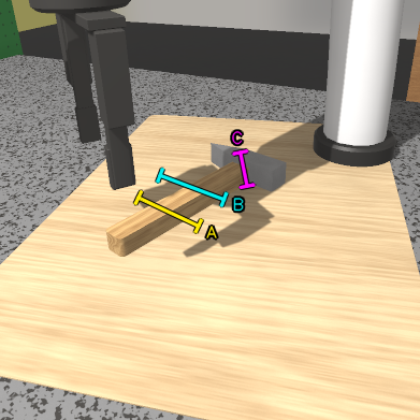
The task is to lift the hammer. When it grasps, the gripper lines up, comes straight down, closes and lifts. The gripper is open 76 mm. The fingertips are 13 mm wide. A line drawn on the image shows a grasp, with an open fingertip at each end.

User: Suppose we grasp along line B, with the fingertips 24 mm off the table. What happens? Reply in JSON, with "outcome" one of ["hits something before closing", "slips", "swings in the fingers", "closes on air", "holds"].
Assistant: {"outcome": "closes on air"}
